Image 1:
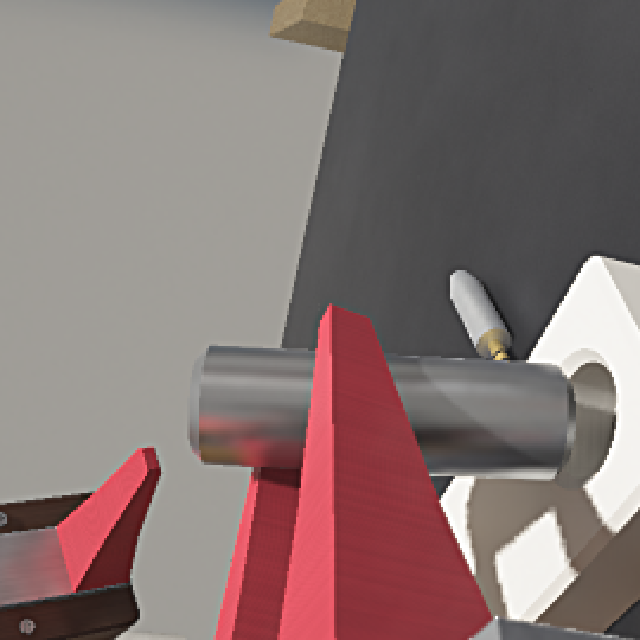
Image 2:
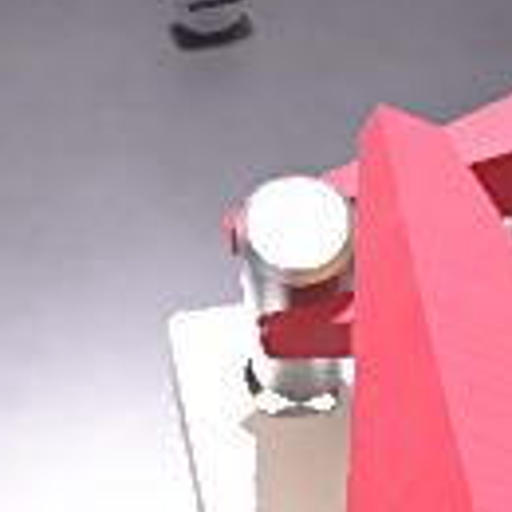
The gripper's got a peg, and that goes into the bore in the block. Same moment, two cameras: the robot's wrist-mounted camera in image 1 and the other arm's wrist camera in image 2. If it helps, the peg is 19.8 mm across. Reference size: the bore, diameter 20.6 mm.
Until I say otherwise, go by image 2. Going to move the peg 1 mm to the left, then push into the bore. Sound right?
Not yet. Tilt the peg's back end 3 degrees to the right and 15 degrees away from the viewer, pivoting on its tip. Then make that move, and slide it straight in.
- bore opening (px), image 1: [576, 419]
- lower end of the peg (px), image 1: [562, 422]
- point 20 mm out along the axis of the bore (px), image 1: [474, 405]
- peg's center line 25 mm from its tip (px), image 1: [417, 415]
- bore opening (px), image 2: [293, 370]
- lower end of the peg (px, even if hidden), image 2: [300, 359]
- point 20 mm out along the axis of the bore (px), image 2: [299, 311]
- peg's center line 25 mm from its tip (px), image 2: [299, 312]
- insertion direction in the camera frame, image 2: [-0.03, 0.59, 0.81]
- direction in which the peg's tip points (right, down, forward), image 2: [0.04, 0.36, 0.93]
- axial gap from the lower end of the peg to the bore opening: 3 mm
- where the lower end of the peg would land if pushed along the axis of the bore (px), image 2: [299, 369]
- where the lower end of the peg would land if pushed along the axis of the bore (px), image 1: [578, 424]
